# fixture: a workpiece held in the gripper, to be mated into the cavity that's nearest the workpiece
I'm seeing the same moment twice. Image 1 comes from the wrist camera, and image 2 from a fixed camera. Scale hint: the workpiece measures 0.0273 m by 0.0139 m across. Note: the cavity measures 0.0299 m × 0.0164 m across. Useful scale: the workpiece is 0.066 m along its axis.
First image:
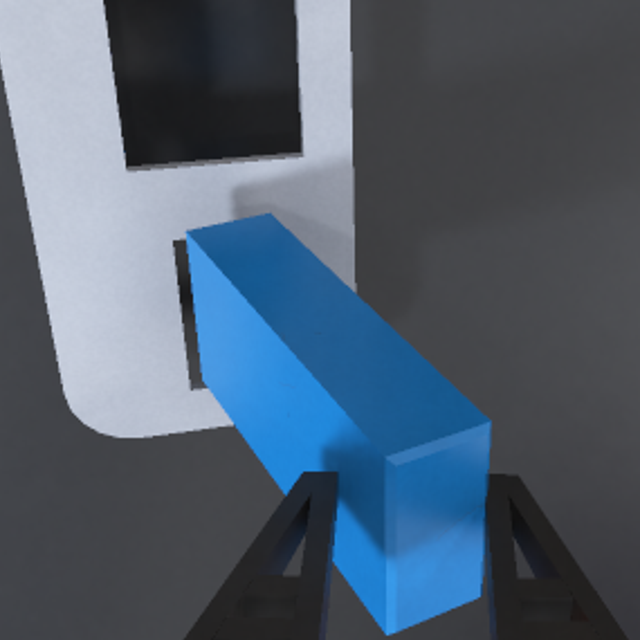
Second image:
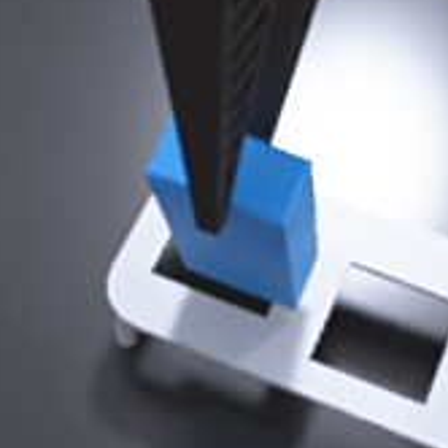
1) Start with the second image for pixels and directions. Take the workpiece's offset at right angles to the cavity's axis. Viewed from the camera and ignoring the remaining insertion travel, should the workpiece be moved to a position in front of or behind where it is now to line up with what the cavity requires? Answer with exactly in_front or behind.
behind
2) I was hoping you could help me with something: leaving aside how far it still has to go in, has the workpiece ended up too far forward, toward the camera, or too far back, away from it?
forward
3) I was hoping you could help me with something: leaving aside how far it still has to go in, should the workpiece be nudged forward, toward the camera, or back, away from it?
back
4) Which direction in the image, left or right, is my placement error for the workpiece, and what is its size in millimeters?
Right, 7.2 mm
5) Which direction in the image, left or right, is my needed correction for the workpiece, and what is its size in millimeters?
Left, 7.2 mm
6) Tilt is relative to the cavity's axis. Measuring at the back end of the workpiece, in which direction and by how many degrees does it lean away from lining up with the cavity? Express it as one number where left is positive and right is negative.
+5°
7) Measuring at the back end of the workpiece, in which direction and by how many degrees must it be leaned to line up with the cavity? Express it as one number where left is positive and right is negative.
-5°
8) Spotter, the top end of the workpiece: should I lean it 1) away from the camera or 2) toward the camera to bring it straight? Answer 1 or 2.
1
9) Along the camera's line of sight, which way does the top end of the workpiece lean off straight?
Toward the camera
